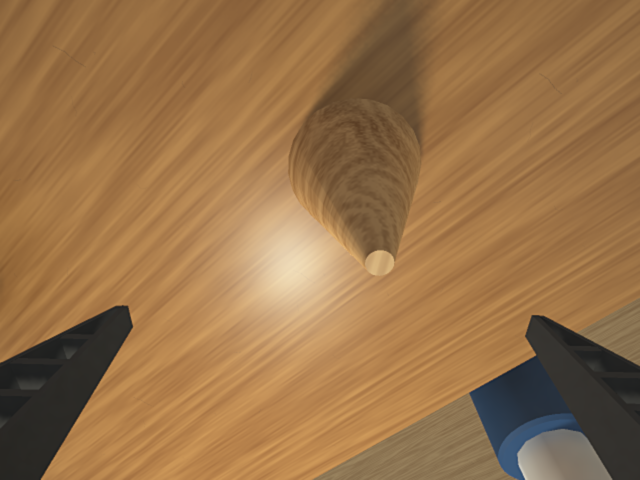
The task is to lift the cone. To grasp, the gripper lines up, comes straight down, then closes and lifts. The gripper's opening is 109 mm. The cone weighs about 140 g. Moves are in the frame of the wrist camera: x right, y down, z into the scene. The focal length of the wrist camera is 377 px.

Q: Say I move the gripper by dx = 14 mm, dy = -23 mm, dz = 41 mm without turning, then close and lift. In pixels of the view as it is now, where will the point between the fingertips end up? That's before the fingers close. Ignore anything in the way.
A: (364, 237)

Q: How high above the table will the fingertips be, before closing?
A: 100 mm

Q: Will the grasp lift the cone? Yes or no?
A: Yes
